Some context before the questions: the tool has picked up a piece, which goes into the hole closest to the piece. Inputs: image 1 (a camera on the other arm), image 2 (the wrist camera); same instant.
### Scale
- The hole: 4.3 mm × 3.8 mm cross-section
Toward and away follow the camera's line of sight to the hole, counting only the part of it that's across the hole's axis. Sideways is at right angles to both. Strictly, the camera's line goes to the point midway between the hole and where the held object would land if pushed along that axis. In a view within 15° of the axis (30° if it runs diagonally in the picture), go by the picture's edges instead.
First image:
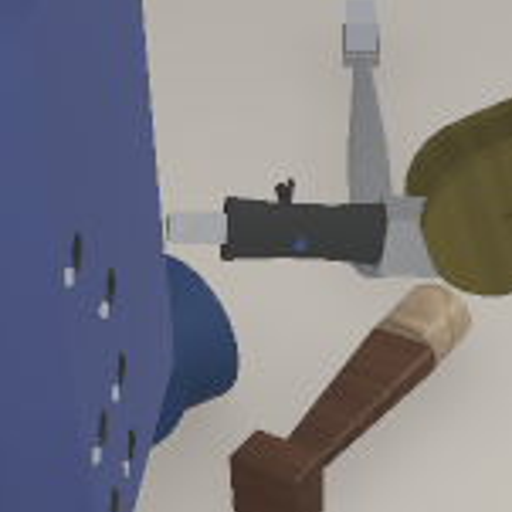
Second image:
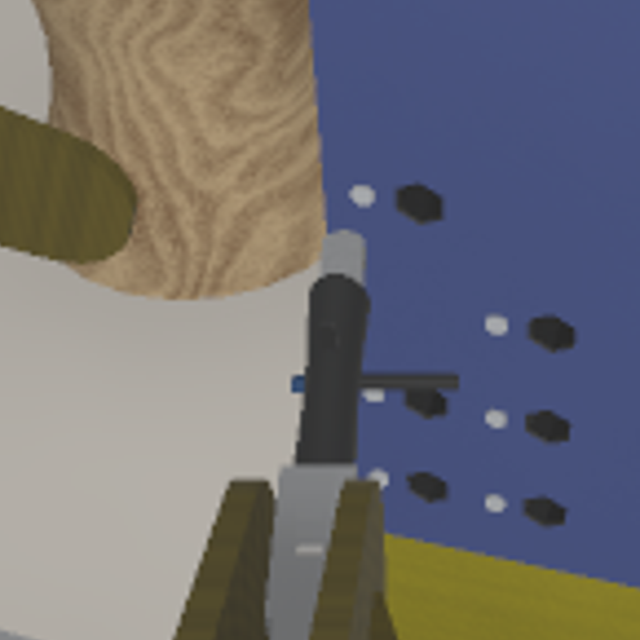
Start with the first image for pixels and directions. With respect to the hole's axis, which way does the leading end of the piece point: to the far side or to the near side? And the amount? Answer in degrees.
16.4° to the near side

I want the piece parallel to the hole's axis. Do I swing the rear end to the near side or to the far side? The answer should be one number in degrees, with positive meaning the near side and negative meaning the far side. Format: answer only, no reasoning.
16.4

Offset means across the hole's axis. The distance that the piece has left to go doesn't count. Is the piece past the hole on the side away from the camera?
No

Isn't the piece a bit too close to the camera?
Yes

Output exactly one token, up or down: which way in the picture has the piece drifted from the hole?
up
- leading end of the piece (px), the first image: [167, 227]
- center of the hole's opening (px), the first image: [77, 251]
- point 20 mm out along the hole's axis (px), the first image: [261, 254]
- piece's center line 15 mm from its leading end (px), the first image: [311, 231]
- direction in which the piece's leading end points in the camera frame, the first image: [-0.98, 0.00, -0.20]
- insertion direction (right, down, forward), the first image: [-1.00, -0.04, 0.08]
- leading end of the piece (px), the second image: [345, 241]
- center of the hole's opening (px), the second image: [419, 204]
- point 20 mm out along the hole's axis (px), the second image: [343, 374]
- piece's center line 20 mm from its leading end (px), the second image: [325, 462]
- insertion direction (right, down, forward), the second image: [0.24, -0.68, 0.69]
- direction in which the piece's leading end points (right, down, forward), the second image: [0.01, -0.81, 0.59]
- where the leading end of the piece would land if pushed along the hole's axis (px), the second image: [386, 154]
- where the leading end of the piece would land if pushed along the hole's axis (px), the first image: [66, 226]

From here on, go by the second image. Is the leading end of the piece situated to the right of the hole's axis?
no

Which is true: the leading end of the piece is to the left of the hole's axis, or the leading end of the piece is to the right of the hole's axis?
left

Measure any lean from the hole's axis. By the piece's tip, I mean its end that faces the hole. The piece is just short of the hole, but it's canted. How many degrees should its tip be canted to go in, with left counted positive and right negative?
-15.9°

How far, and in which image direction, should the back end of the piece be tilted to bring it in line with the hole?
15.9° to the left
